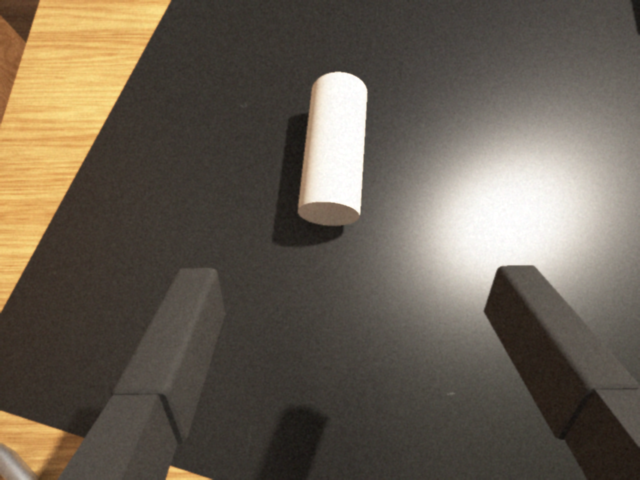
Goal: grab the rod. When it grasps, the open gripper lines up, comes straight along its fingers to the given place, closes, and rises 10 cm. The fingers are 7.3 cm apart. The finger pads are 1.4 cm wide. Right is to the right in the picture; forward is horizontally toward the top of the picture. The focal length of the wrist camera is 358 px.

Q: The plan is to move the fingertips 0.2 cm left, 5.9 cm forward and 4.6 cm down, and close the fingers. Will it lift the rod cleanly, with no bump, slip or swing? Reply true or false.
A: false

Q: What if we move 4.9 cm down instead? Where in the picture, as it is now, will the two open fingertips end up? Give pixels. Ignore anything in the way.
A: (253, 313) and (434, 311)

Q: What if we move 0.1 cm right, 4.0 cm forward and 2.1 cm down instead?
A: (249, 192) and (449, 190)

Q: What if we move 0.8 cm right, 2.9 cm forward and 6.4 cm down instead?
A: (279, 255) and (435, 253)
